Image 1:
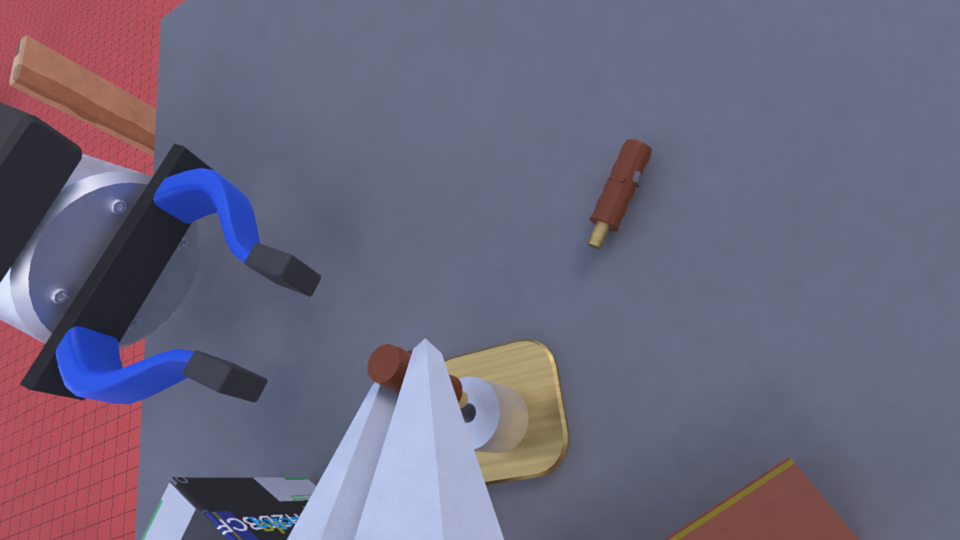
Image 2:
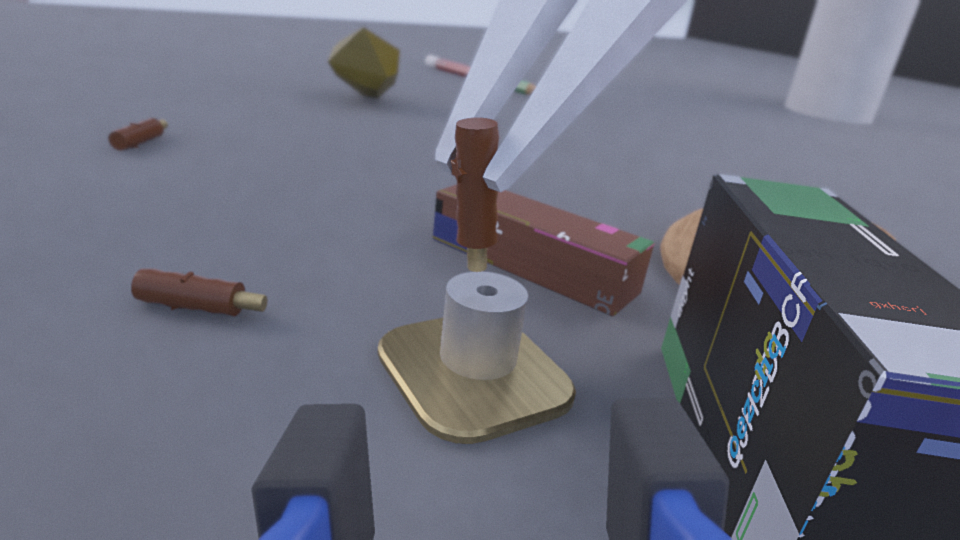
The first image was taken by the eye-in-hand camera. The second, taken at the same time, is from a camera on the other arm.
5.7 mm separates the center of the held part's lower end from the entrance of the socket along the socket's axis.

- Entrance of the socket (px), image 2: [487, 290]
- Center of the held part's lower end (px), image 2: [477, 267]
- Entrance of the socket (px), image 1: [467, 412]
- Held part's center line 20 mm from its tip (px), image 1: [418, 379]
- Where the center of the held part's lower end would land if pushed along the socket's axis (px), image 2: [474, 289]
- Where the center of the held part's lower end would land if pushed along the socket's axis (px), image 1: [471, 402]
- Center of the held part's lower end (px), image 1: [461, 399]
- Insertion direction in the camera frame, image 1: [0.47, 0.31, 0.83]
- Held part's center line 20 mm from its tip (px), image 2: [477, 185]
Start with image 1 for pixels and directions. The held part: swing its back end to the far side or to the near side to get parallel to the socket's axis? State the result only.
Near side
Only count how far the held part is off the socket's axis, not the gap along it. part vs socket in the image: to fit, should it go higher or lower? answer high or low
low
